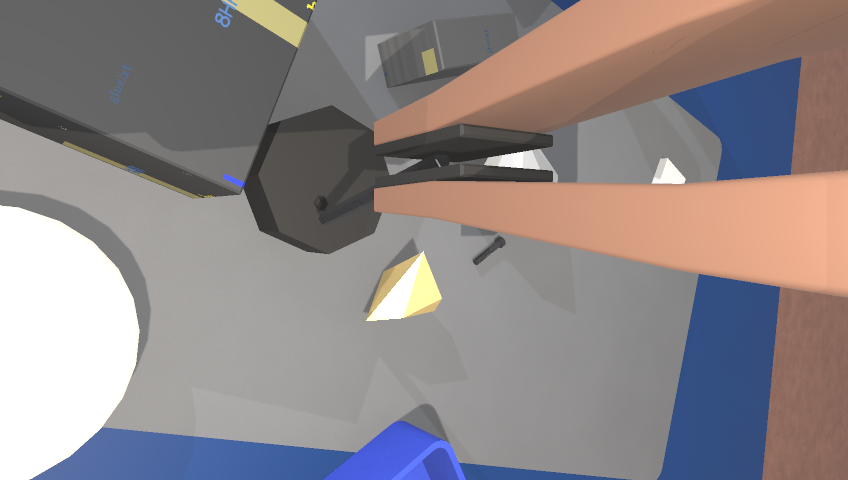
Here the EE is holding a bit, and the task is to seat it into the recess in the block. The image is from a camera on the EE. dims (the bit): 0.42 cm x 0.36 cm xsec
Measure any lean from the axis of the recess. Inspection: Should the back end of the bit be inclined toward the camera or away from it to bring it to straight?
The back end should be inclined 2° away from the camera.
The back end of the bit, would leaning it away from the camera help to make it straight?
Yes
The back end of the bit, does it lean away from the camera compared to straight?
No
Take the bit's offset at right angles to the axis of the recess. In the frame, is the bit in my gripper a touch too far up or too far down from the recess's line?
down
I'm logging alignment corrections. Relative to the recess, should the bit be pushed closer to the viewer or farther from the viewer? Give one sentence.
It should be pushed farther from the viewer.
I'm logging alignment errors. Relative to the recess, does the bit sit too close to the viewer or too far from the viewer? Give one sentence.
It sits too close to the viewer.
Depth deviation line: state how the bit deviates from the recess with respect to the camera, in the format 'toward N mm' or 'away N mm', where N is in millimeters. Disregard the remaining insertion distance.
toward 4 mm
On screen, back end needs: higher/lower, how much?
Lower, 12°
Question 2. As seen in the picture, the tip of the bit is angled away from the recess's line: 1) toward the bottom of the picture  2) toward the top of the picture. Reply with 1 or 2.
1
